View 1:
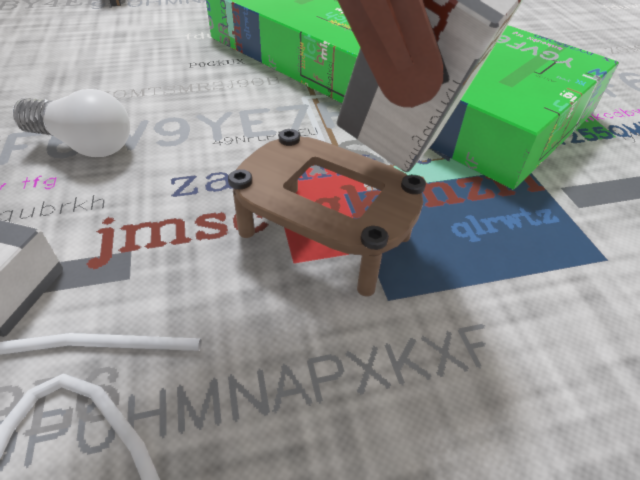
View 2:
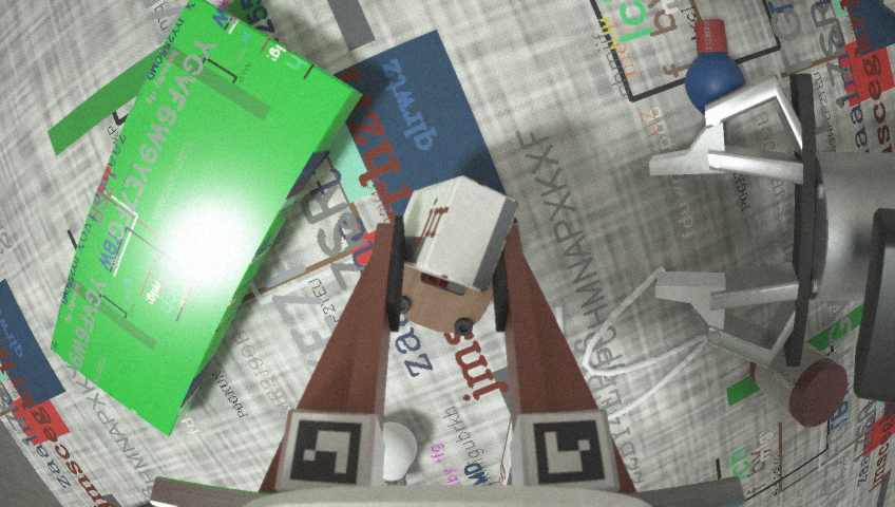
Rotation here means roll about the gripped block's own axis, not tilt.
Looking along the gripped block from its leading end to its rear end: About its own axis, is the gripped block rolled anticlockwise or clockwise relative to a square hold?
anticlockwise
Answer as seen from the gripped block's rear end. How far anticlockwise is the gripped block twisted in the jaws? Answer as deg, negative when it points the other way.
-22
